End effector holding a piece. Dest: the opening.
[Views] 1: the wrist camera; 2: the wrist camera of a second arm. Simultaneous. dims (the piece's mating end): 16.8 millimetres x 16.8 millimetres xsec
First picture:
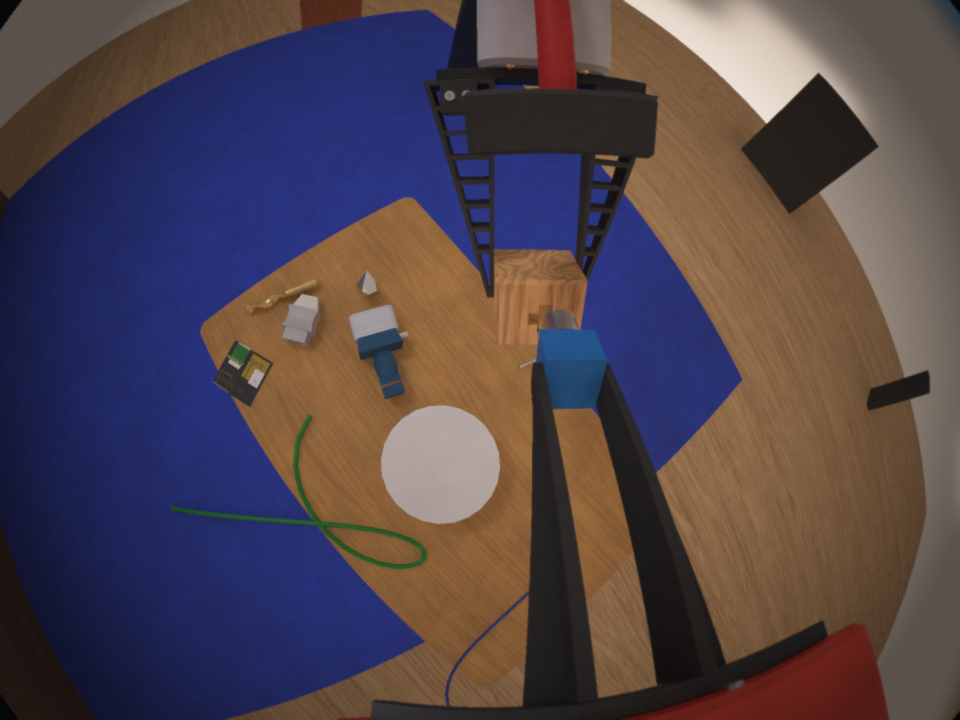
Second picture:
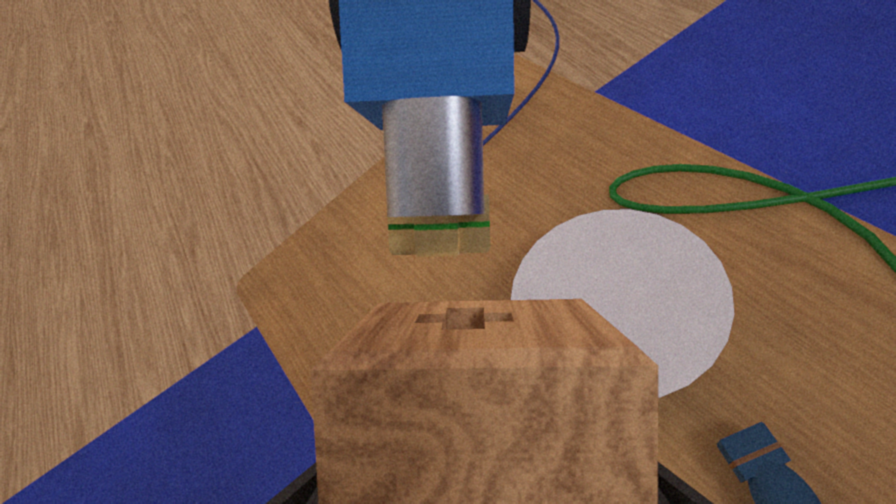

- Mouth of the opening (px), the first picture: (544, 319)
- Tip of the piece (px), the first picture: (555, 326)
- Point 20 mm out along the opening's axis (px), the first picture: (550, 340)
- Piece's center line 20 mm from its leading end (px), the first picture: (562, 349)
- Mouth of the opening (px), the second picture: (464, 317)
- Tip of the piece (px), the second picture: (441, 252)
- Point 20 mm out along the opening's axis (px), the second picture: (460, 206)
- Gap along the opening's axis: 12.2 mm
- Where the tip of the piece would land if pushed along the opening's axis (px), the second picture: (443, 321)
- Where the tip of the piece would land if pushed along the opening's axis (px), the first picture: (551, 314)
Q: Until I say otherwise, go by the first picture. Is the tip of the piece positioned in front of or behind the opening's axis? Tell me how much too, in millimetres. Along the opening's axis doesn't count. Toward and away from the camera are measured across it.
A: 1.8 mm in front
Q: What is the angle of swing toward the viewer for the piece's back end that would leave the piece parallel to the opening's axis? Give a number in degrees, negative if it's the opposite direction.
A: 0.0
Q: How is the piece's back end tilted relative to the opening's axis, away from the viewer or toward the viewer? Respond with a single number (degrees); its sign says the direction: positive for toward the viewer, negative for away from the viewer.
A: 0.0
